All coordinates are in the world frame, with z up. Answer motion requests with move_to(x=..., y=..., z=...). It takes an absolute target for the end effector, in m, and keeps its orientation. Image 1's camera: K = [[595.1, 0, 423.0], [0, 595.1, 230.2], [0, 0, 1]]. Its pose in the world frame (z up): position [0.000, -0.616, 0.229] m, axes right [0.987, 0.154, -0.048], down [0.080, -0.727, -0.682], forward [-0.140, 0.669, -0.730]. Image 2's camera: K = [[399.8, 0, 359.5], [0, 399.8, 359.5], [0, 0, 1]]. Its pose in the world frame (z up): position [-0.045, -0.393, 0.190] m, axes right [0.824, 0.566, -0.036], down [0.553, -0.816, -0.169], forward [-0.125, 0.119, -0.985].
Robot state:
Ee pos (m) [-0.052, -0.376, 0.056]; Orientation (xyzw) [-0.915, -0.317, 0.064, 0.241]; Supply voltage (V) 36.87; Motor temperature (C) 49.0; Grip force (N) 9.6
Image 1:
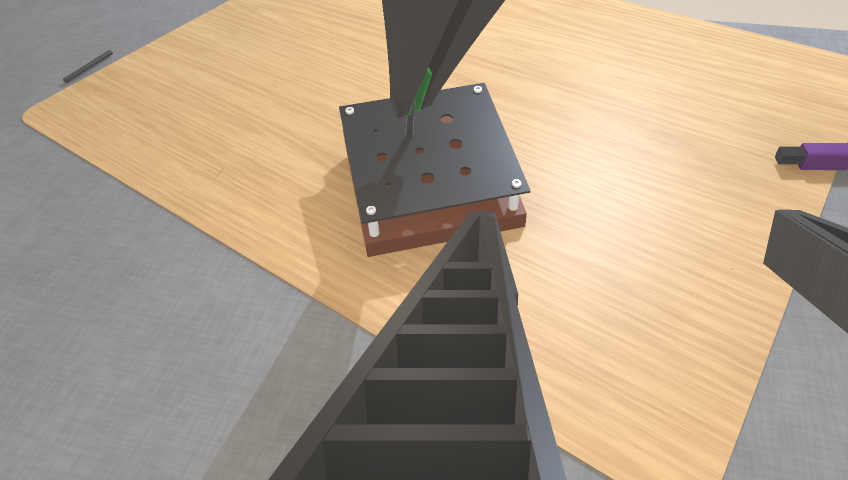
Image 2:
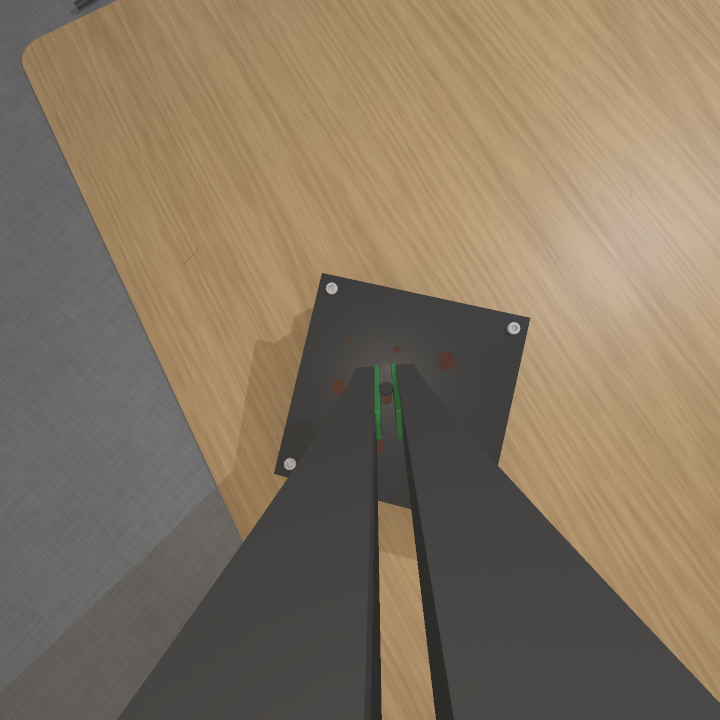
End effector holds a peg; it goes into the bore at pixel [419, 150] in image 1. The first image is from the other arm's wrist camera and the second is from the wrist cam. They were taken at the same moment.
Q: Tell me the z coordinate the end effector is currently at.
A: 0.056 m
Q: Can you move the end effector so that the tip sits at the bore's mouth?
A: move_to(x=-0.045, y=-0.385, z=0.054)
